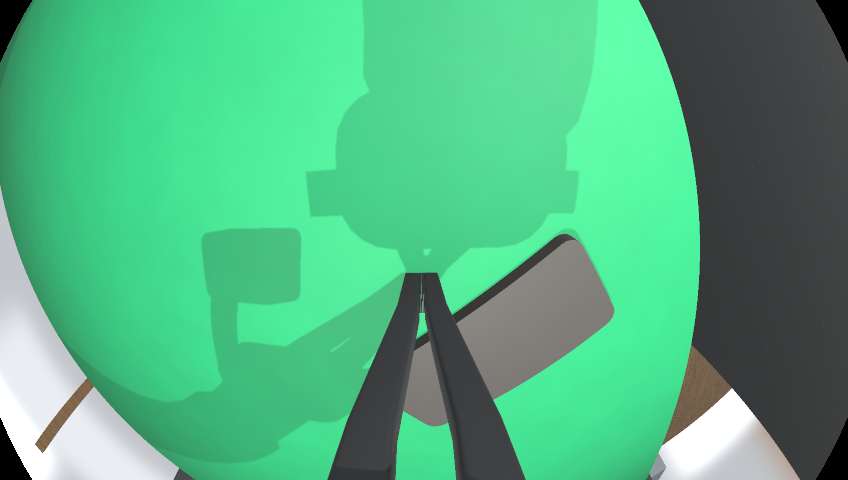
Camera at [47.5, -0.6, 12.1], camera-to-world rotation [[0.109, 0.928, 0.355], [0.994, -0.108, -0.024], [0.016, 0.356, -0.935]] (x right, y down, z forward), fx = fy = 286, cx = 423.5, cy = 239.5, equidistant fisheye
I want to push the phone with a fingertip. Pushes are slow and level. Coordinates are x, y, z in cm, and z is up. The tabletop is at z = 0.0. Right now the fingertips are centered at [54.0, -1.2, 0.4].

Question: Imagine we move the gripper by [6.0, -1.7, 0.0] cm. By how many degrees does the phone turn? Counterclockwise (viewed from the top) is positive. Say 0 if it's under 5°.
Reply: 14

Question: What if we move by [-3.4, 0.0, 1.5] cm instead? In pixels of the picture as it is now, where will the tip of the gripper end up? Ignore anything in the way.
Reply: [411, 221]
